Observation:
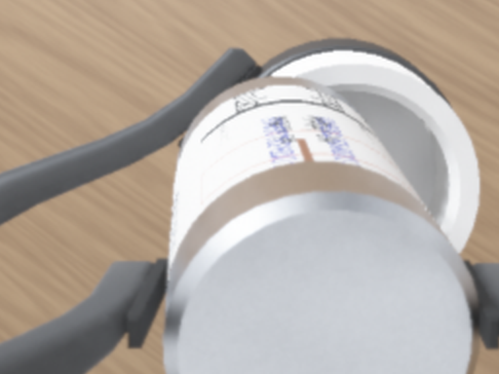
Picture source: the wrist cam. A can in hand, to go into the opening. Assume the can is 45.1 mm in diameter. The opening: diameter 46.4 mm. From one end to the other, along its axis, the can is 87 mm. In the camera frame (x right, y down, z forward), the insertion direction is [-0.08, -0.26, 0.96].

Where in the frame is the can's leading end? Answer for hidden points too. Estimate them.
(278, 174)
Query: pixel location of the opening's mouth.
(350, 193)
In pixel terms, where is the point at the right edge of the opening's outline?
(451, 191)
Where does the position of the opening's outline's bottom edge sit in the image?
(350, 289)
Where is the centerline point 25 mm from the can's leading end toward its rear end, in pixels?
(288, 209)
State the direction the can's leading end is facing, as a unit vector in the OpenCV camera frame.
[-0.13, -0.30, 0.94]
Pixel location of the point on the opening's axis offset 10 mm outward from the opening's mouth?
(354, 205)
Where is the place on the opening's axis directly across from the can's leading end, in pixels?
(351, 195)
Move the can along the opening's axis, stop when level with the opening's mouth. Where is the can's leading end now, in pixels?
(278, 172)
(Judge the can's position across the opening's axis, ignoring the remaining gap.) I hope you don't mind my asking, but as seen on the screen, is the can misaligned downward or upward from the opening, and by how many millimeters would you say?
Upward, 5.3 mm
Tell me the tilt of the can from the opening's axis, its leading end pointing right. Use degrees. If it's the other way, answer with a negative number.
-3.3
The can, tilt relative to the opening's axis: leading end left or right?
Left
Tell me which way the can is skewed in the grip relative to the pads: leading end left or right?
Left
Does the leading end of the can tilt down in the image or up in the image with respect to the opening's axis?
Up
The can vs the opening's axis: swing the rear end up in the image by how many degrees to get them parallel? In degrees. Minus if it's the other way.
2.6
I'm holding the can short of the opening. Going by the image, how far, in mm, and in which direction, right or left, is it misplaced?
16.2 mm, left
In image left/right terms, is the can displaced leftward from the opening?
Yes
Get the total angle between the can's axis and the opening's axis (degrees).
4.2
